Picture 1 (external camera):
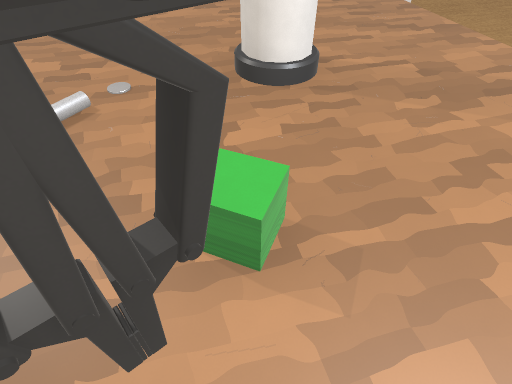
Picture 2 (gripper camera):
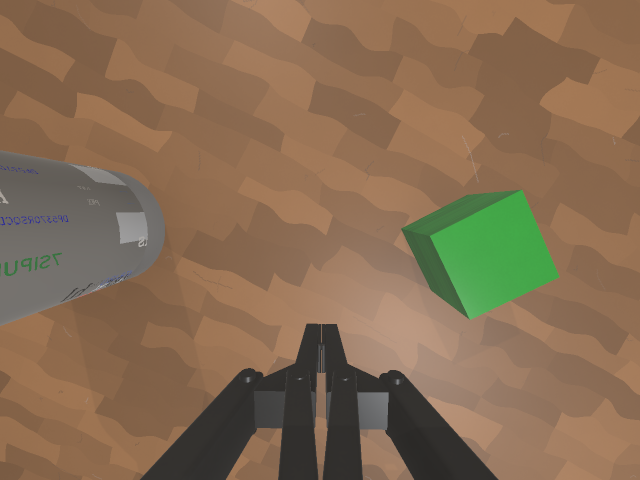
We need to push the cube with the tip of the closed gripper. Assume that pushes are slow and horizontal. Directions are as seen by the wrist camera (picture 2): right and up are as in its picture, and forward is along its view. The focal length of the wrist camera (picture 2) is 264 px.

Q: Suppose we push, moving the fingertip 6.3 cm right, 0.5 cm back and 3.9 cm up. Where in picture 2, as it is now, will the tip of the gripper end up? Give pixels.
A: (467, 250)

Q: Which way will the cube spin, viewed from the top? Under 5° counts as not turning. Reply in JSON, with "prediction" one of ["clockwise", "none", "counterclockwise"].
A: {"prediction": "clockwise"}

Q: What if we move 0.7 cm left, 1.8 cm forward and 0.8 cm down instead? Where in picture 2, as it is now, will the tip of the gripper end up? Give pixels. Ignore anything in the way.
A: (308, 337)
